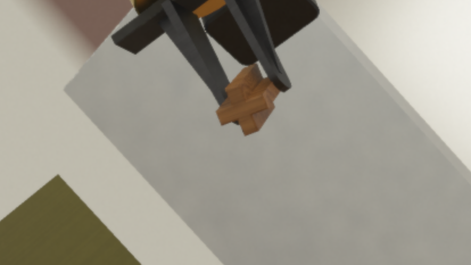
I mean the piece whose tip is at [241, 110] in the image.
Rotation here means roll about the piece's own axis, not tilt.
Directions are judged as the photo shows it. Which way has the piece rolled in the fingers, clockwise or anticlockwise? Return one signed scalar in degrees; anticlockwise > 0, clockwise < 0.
-15
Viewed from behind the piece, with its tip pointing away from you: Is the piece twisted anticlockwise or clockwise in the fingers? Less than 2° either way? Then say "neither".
Anticlockwise
